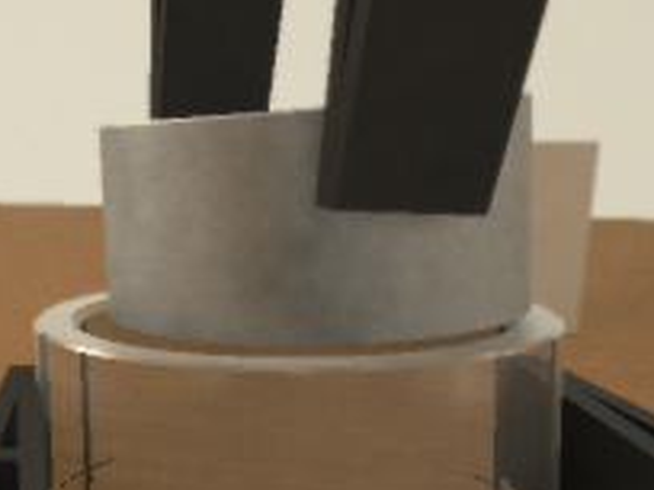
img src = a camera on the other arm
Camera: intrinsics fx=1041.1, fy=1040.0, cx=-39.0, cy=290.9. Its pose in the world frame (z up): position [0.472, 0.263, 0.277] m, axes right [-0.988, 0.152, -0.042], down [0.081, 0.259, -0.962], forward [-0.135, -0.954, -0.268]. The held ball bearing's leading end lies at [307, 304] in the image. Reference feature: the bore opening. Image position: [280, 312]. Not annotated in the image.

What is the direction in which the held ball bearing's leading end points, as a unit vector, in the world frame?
[-0.02, 0.13, -0.99]

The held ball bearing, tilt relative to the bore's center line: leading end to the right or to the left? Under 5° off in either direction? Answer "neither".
neither

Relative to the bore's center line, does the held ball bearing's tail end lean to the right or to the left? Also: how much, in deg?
Left, 1°

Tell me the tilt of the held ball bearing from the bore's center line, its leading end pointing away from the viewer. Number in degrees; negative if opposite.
0

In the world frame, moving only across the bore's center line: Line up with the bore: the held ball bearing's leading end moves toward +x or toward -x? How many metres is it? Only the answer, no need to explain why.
+x, 0.003 m

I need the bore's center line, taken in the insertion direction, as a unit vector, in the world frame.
[0.01, 0.12, -0.99]

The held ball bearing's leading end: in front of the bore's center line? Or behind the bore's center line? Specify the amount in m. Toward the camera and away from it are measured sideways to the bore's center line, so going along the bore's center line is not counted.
Behind, 0.002 m

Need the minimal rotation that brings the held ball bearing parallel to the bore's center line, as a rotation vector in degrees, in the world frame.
[0, -1, 0]

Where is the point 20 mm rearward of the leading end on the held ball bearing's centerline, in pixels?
[302, 119]

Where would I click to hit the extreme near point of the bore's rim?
[277, 355]

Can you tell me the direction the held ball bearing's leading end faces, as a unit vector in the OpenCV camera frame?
[0.08, 0.99, 0.15]

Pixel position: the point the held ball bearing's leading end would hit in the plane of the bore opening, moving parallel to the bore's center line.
[307, 310]

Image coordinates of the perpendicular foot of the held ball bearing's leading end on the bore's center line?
[280, 306]
